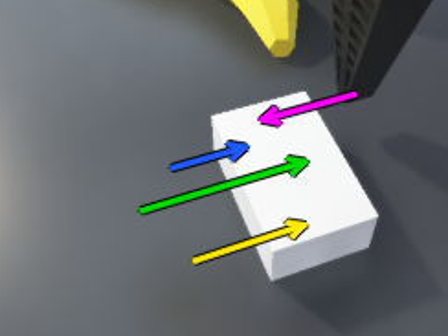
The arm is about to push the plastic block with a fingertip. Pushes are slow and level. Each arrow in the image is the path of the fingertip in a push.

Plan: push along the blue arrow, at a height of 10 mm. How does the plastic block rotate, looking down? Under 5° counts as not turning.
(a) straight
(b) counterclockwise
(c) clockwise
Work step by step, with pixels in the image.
The push goes from (172, 167) to (244, 147).
In the image, it goes mostly right.
The center of mass is at (288, 180).
The push's line passes above the center of mass.
Pushing right, above the center of mass, turns it clockwise.
Answer: c
